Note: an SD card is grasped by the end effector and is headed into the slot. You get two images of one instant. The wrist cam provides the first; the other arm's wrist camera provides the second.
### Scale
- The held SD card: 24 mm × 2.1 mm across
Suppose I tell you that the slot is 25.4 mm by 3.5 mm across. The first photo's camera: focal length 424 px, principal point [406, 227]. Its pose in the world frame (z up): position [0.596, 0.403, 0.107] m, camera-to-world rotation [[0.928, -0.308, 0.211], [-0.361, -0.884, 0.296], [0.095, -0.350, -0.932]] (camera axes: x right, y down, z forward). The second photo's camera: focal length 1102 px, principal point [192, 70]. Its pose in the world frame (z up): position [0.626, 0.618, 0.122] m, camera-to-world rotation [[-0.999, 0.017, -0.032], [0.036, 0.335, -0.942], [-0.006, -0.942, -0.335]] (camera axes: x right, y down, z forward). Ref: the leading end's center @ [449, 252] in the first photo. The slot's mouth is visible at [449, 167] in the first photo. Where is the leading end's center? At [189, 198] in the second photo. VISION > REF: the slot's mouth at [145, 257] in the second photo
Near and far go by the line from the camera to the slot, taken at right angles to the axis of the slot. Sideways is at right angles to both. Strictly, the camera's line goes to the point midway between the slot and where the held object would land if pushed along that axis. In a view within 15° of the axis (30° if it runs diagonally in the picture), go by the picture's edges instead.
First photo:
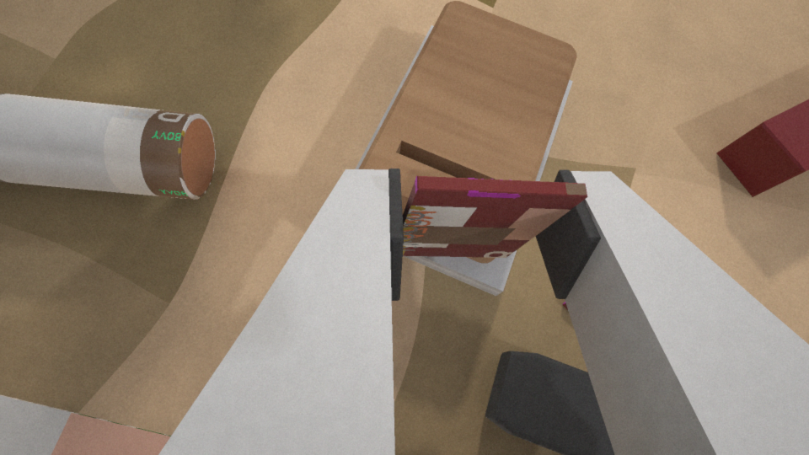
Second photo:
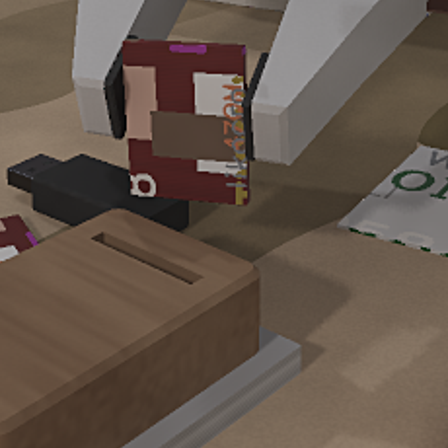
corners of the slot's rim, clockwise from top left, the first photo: [401, 140], [504, 182], [499, 195], [395, 152]
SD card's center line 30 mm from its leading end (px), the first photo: [499, 192]
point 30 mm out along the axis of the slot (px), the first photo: [485, 78]
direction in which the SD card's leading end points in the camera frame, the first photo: [-0.14, 0.33, 0.93]
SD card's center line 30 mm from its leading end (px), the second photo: [183, 52]
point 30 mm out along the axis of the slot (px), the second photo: [141, 102]
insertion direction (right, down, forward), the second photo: [0.01, 0.94, 0.34]
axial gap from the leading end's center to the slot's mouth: 2.2 mm
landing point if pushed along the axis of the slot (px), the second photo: [190, 208]
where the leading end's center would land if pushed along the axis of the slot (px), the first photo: [447, 255]
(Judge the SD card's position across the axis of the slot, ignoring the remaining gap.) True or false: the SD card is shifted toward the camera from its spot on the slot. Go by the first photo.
True
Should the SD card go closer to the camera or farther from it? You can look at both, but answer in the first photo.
Farther
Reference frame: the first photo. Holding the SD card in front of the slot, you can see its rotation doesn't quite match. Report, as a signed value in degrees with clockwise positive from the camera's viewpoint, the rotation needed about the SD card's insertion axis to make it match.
+23.8 degrees
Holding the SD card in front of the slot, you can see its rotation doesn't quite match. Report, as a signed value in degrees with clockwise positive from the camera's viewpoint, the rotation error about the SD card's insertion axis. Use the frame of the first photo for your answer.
-23.8 degrees
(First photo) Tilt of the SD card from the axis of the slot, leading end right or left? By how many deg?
left, 2.6 degrees
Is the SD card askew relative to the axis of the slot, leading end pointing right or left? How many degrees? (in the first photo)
left, 2.6 degrees
